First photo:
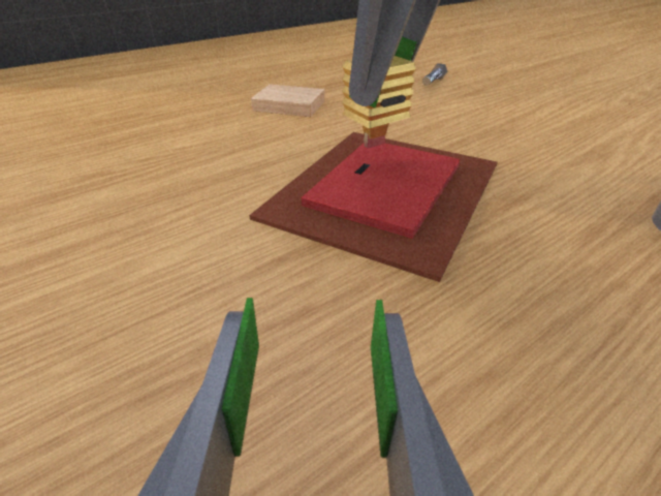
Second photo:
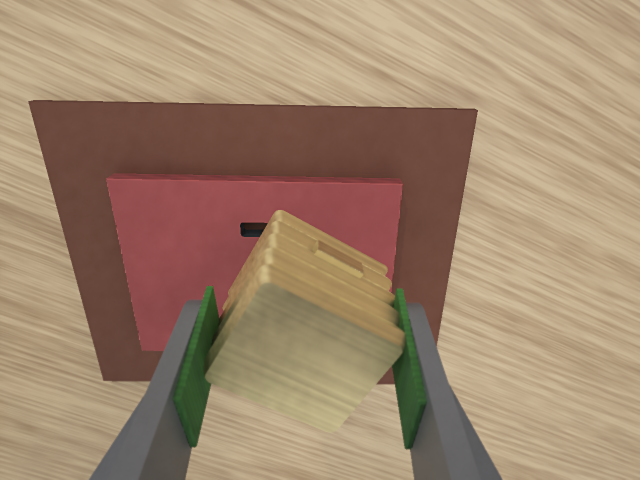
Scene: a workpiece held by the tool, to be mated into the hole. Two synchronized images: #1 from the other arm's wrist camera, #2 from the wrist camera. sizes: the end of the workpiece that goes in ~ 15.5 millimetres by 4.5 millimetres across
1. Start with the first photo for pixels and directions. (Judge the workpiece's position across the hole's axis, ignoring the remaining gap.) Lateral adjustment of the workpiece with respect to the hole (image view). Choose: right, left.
Left
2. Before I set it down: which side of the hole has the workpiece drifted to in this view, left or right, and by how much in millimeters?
Right, 7.3 millimeters
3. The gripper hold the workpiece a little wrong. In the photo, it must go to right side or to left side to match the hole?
Left side
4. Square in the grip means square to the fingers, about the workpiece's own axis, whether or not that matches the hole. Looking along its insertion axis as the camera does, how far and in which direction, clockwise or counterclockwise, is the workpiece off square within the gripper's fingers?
It's 29.4° clockwise off square in the fingers.
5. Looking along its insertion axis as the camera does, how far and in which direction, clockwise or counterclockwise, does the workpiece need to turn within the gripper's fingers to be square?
It needs to turn 29.4° counterclockwise in the fingers.
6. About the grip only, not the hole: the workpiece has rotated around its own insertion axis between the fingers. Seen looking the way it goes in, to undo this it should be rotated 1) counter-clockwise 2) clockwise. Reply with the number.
1
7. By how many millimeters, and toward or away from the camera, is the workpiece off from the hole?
14.3 mm away from the camera.
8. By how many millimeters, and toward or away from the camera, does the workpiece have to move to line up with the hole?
14.3 mm toward the camera.
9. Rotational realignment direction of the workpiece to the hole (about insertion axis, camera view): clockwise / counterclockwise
counterclockwise
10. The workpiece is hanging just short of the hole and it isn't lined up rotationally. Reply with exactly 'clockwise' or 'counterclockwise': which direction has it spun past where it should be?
clockwise
